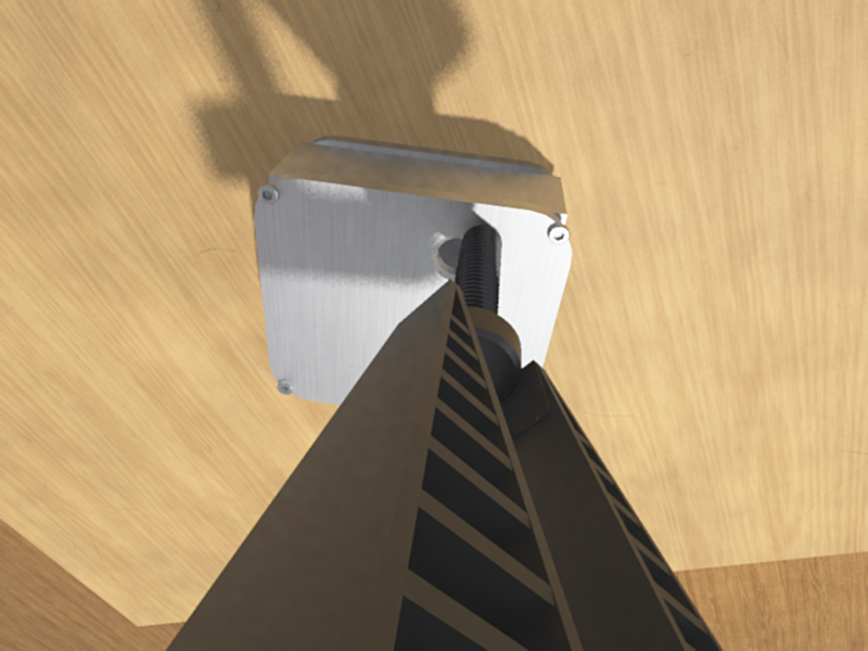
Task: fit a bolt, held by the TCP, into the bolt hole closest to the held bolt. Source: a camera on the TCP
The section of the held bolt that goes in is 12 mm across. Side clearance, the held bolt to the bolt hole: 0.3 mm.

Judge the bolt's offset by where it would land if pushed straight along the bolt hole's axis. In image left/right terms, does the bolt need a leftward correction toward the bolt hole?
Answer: Yes
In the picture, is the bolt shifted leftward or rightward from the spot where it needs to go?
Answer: It's shifted rightward.
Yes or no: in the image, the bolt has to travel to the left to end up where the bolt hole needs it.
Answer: Yes
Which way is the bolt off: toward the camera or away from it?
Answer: Toward the camera, 6.8 mm.
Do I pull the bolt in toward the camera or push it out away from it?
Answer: Push it out away from the camera, 6.8 mm.
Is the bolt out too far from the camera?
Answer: No
